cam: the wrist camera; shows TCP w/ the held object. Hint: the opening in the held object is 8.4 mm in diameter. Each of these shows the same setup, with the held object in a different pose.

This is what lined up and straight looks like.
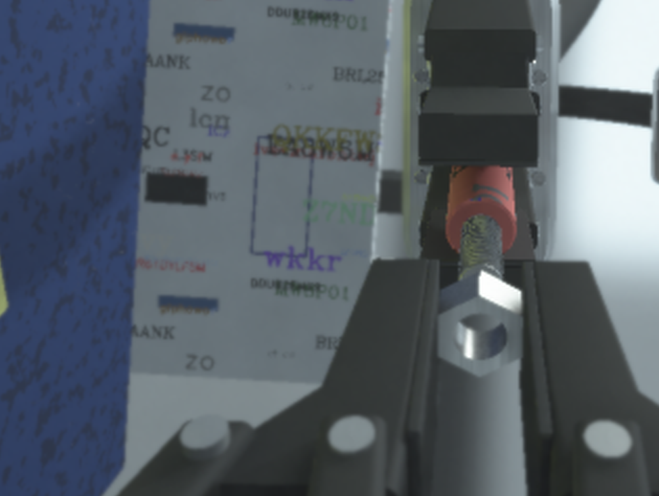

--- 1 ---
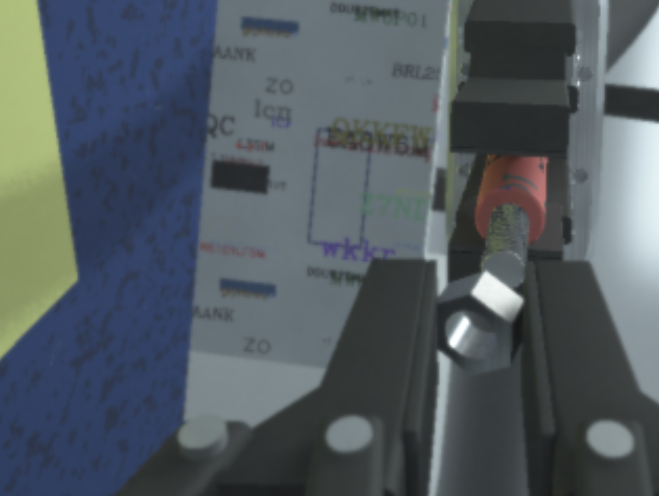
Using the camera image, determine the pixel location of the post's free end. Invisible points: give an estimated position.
(502,271)
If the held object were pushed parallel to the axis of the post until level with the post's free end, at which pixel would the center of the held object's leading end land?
(490,279)

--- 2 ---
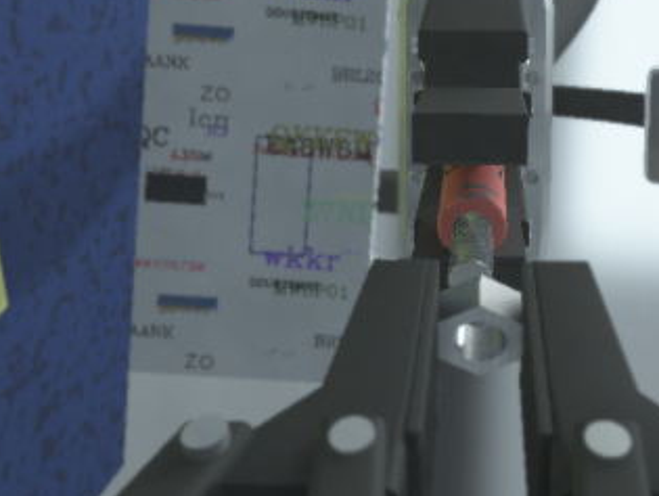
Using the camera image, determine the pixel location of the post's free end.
(470,281)
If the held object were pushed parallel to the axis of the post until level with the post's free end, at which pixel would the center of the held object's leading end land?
(480,275)

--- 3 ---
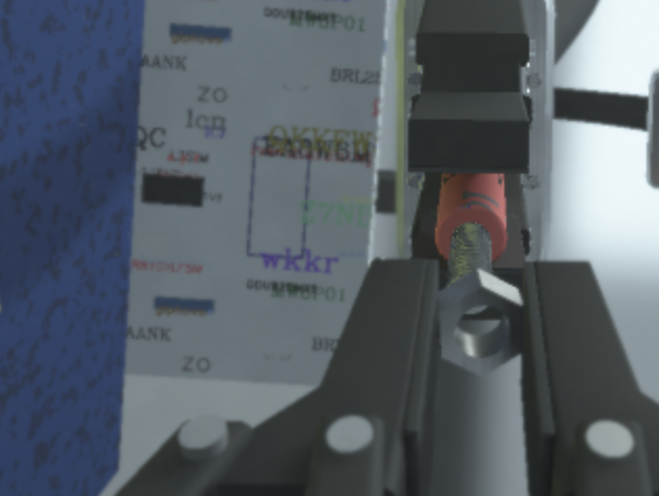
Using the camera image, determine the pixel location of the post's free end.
(468,295)
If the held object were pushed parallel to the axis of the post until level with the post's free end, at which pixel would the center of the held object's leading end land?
(477,295)

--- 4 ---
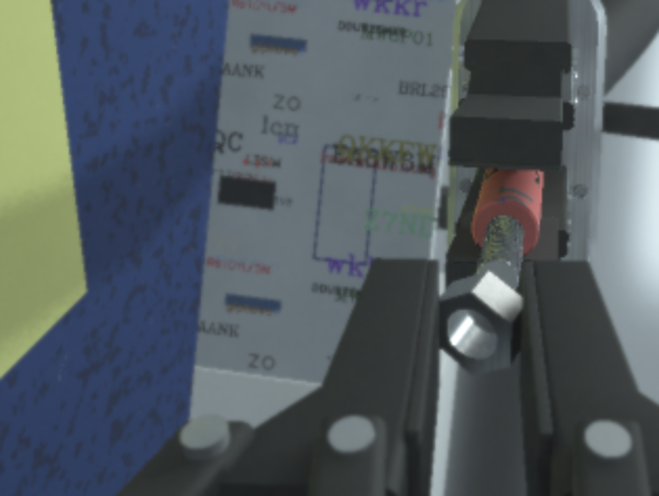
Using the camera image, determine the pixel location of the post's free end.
(497,279)
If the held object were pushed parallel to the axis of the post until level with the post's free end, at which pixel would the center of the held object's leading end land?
(496,268)

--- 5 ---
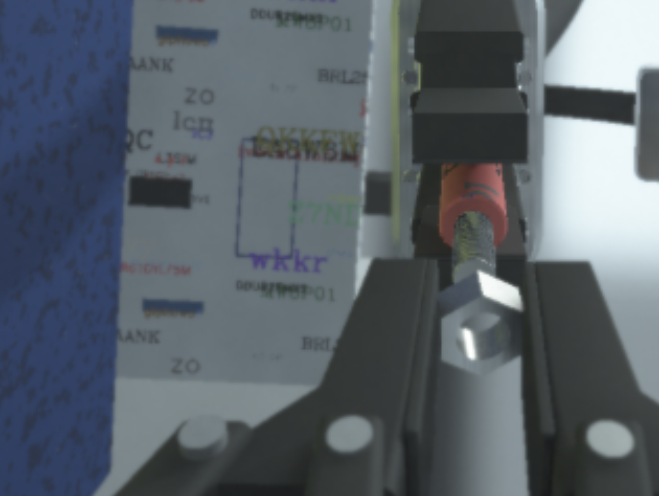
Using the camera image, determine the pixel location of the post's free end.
(474,278)
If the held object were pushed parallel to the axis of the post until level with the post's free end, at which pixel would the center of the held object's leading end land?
(476,271)

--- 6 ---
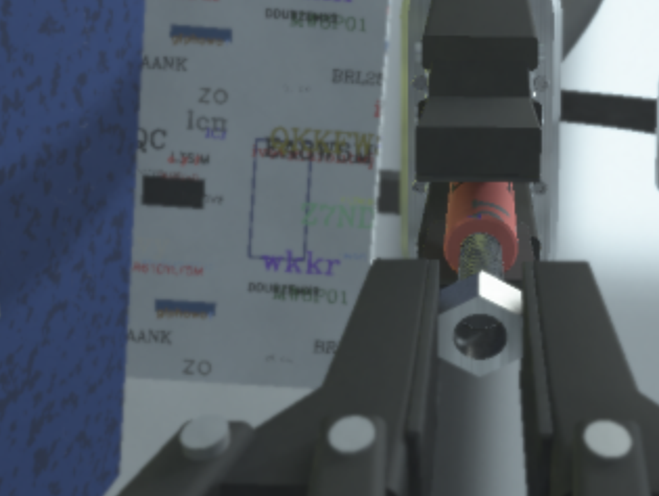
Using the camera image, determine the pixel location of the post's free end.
(480,309)
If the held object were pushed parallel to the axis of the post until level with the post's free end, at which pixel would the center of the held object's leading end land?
(480,308)
